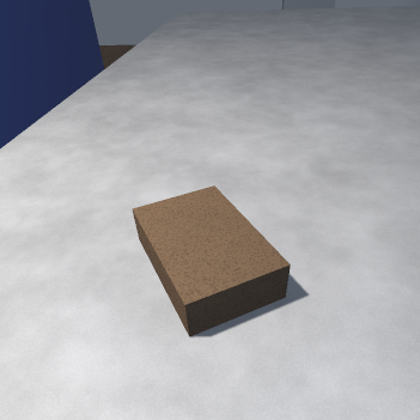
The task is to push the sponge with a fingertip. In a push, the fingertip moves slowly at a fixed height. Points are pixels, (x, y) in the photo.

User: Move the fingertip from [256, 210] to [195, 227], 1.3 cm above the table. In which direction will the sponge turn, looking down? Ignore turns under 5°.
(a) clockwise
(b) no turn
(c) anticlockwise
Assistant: c
